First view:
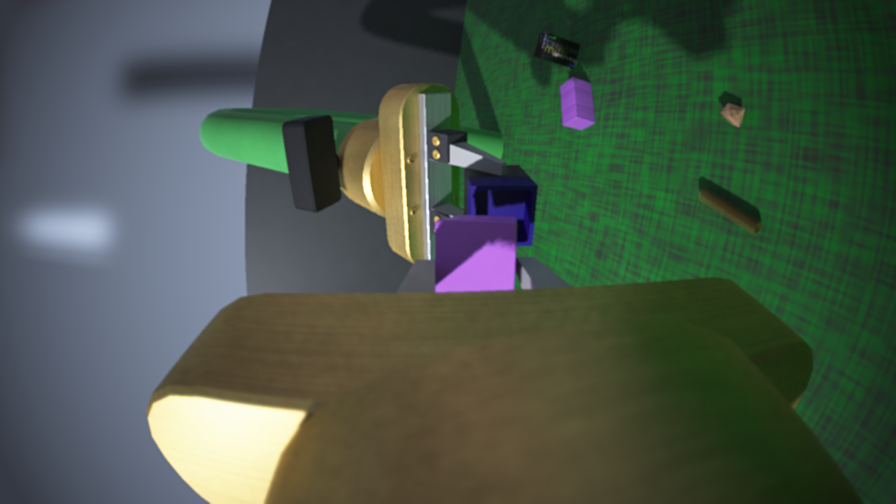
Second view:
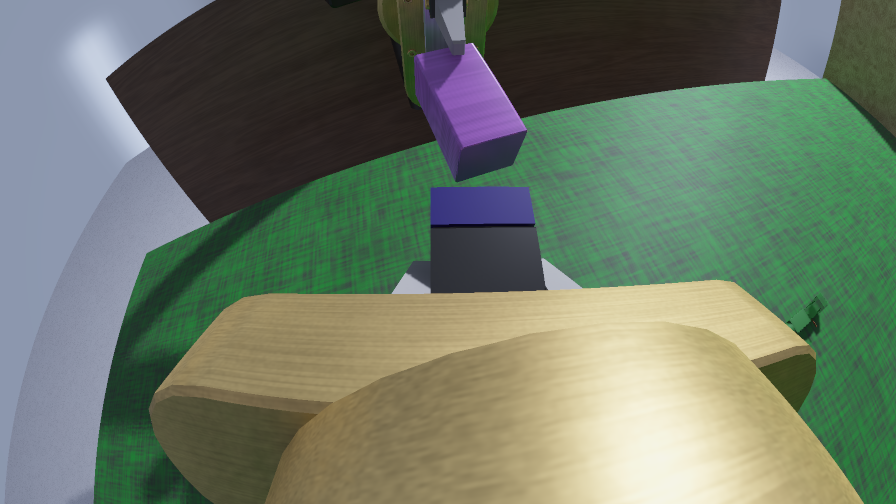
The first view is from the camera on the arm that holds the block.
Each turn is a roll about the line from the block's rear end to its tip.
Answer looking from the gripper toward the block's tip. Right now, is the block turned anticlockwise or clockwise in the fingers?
Clockwise
